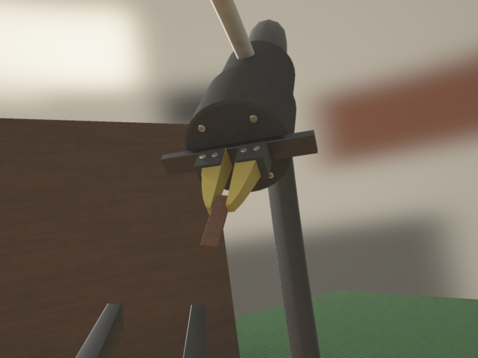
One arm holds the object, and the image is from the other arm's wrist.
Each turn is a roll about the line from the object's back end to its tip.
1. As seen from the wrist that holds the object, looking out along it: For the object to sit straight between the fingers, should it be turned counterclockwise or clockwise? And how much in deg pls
Clockwise, 16°
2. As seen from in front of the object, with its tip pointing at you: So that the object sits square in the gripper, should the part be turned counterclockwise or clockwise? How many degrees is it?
Counterclockwise, 16°
